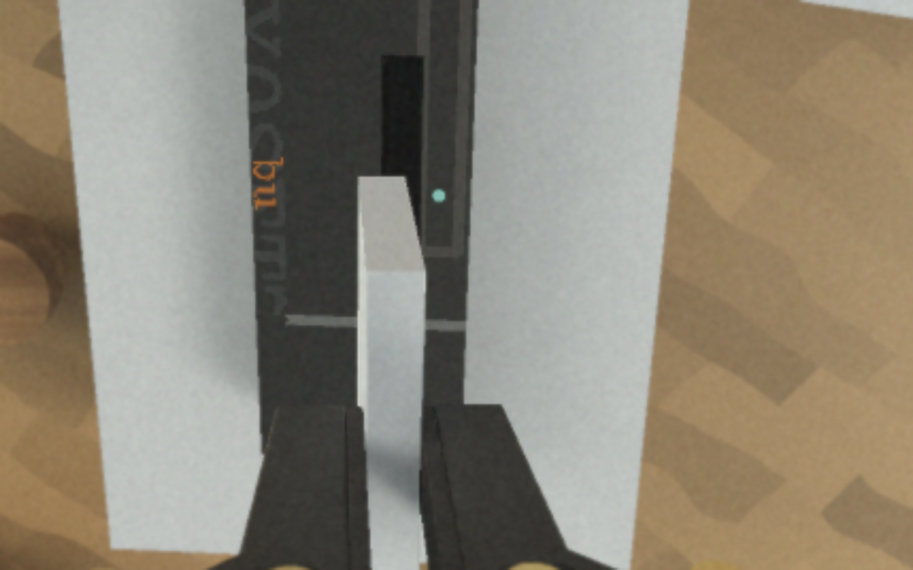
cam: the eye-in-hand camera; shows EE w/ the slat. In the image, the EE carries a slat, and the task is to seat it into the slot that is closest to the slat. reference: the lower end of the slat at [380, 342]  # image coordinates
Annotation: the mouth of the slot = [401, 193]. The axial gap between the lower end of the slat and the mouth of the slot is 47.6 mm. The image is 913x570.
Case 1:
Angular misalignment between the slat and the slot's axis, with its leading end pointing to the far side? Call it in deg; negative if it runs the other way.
7.1

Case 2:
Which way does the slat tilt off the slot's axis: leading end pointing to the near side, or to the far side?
far side

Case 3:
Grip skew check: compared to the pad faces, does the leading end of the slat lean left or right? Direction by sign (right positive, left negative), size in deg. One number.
0.0

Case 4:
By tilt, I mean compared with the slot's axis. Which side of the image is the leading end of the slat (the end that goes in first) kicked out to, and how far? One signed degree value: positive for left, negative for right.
5.2°

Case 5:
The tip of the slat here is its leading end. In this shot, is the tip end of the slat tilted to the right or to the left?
It's tilted to the left.

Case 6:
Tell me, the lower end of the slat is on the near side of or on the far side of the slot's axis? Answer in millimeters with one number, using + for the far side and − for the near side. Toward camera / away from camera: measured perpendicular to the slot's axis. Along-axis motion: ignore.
3.7

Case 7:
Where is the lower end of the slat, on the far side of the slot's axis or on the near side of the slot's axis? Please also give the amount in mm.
far side, 3.7 mm

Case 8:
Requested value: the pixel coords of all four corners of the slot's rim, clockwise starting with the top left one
[382, 55], [423, 57], [418, 320], [380, 318]

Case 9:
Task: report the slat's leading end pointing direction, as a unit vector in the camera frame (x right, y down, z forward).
[-0.06, -0.32, 0.95]

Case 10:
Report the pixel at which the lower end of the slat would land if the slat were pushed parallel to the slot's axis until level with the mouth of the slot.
[400, 214]

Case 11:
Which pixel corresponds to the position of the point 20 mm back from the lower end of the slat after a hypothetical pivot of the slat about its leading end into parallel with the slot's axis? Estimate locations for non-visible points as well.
[368, 416]
